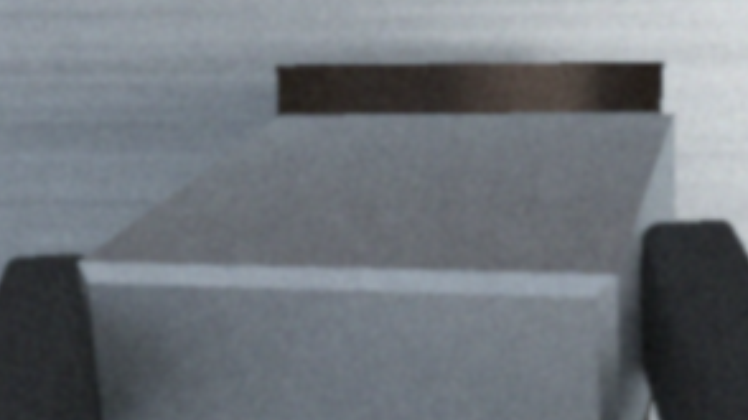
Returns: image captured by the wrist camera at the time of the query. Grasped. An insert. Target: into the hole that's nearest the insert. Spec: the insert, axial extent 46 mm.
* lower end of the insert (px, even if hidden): (475, 196)
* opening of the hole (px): (466, 156)
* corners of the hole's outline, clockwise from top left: (275, 64), (664, 60), (657, 247), (278, 246)
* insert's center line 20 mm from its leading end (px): (425, 265)
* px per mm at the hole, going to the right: 10.4
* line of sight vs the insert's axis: 18 degrees
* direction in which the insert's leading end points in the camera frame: [0.32, -0.27, 0.91]
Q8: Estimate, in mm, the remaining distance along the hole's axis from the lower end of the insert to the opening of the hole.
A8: Unclear from nearly end-on: probably 16 to 33 mm. A look from the side would help.
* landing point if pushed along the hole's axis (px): (466, 152)
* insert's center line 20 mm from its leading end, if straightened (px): (487, 259)
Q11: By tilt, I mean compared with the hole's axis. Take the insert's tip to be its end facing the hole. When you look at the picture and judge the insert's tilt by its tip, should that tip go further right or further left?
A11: The tip should go further left.
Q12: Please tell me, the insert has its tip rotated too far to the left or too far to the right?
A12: Too far to the right.
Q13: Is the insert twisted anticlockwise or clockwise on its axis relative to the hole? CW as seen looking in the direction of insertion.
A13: anticlockwise
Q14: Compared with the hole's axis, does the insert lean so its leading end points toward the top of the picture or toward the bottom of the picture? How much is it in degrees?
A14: 2 degrees up
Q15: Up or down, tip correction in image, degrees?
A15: Down 2°
